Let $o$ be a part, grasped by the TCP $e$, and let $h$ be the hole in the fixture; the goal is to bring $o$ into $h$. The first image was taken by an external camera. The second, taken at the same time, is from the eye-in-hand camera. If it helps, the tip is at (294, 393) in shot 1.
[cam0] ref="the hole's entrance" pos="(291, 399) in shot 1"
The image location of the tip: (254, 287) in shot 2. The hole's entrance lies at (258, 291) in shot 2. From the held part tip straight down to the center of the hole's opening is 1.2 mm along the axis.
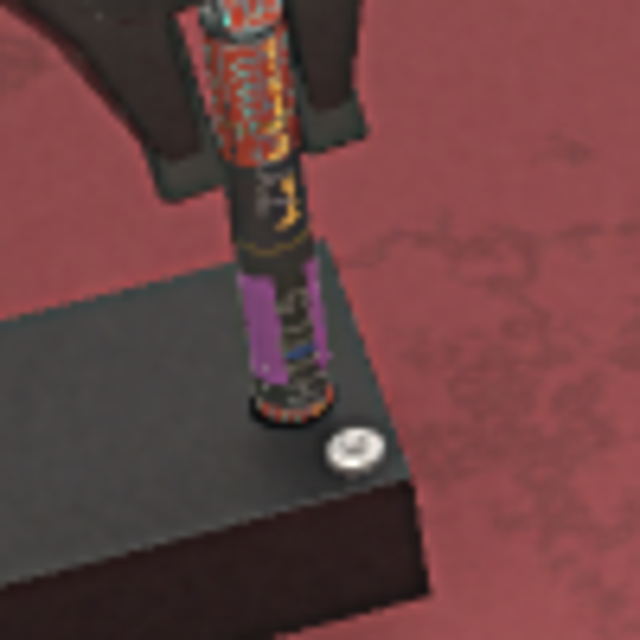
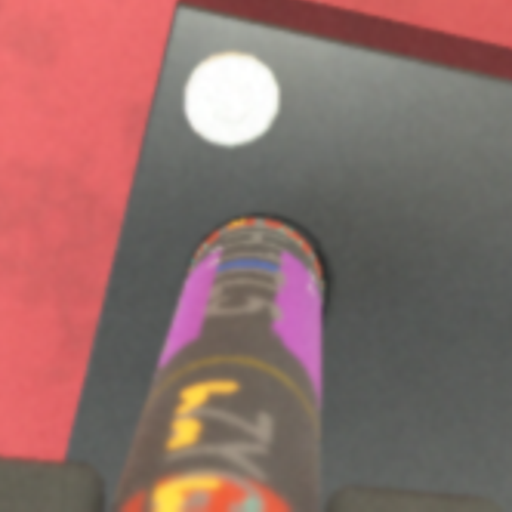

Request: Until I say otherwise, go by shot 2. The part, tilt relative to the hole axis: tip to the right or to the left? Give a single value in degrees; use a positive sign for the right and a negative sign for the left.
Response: 1

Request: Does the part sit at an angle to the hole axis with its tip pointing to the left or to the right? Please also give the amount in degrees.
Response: Right, 1°

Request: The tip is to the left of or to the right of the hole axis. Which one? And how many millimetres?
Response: Left, 0.3 mm

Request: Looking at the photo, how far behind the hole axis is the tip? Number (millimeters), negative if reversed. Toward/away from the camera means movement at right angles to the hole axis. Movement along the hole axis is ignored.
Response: -0.6

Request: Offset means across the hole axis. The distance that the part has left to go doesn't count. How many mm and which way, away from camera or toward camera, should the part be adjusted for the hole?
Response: 0.6 mm away from the camera.
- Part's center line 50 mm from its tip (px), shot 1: (248, 75)
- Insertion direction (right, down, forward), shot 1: [0.03, 0.78, 0.62]
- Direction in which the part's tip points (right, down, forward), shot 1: [0.00, 0.78, 0.62]
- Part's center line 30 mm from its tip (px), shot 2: (223, 478)
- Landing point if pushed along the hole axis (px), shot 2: (255, 281)
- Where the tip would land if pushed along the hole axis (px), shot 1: (295, 401)

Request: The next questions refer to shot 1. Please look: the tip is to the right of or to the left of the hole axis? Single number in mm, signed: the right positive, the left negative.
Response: 0.5

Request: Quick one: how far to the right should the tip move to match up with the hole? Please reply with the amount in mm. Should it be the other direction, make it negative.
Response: -0.5
